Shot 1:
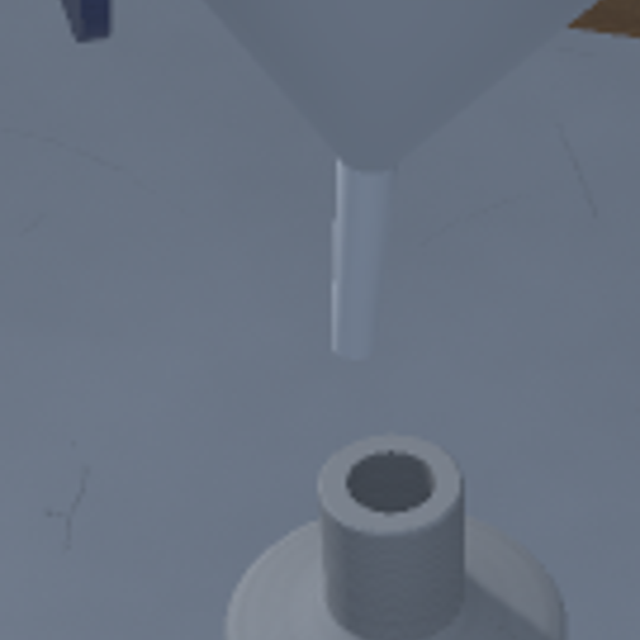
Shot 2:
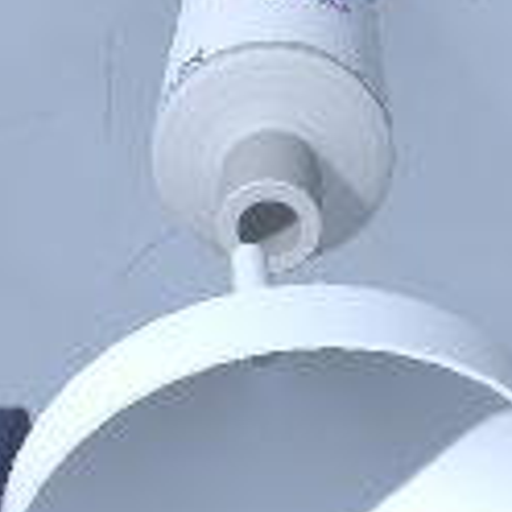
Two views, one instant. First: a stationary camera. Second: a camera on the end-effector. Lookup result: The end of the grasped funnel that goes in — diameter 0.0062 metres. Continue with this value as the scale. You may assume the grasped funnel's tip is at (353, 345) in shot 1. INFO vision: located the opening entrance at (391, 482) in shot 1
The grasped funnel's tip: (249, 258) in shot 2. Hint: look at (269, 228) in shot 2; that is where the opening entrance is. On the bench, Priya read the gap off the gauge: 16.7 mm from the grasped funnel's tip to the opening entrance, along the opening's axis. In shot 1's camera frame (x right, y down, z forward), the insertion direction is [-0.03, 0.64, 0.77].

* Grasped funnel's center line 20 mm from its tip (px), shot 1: (365, 189)
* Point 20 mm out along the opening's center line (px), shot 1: (386, 345)
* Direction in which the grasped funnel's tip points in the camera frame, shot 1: [-0.13, 0.68, 0.72]
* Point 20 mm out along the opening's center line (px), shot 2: (266, 299)
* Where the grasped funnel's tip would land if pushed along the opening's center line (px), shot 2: (253, 201)
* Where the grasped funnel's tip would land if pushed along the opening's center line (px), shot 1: (359, 458)

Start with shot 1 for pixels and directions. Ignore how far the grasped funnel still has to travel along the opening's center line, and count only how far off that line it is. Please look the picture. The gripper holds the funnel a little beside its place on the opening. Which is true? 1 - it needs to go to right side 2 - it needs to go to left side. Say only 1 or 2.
1

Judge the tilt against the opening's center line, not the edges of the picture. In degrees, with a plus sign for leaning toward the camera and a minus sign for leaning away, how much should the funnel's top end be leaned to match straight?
+3°

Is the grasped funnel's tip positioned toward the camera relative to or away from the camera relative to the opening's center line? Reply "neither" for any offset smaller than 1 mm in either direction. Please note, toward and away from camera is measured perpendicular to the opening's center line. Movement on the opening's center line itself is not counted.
Away

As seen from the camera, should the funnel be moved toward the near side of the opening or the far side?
near

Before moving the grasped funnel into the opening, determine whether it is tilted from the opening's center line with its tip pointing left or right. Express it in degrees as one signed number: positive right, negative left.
-6

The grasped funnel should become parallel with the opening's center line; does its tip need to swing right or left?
Right

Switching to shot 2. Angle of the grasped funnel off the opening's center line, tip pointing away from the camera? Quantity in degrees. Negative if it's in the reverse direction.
+2

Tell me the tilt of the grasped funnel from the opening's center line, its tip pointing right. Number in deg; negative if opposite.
-6

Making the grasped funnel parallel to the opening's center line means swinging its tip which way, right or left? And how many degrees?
6 deg right
